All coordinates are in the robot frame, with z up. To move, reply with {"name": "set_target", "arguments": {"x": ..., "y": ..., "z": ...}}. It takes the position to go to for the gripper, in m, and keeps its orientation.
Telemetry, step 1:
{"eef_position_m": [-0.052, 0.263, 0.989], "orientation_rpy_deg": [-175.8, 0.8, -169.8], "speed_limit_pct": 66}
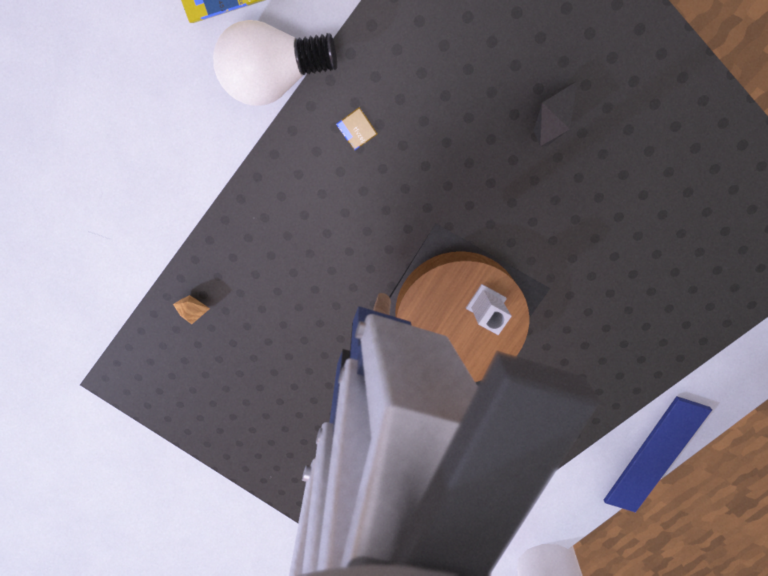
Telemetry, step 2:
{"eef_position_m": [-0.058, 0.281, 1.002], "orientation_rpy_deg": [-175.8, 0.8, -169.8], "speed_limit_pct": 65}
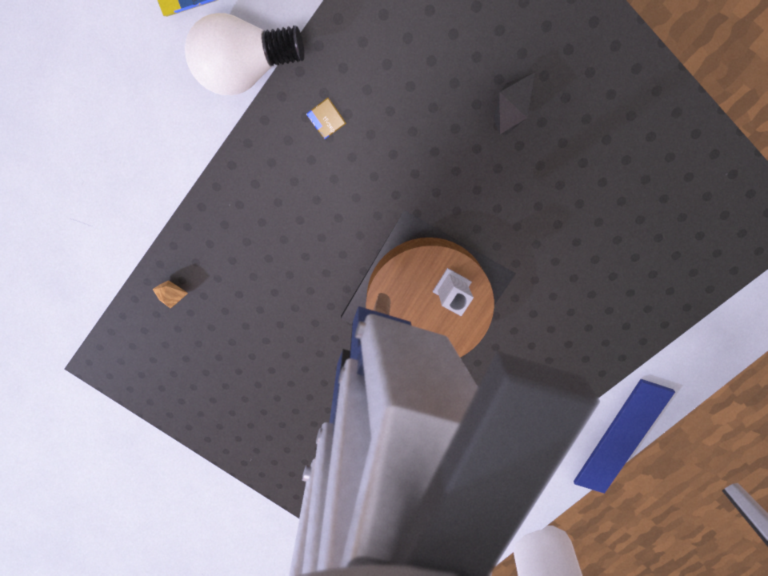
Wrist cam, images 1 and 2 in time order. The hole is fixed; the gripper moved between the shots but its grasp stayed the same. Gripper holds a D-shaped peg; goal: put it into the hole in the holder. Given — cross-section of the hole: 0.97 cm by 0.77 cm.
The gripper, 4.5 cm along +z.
{"name": "set_target", "arguments": {"x": -0.058, "y": 0.281, "z": 1.047}}
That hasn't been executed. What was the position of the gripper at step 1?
[-0.052, 0.263, 0.989]
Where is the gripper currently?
[-0.058, 0.281, 1.002]
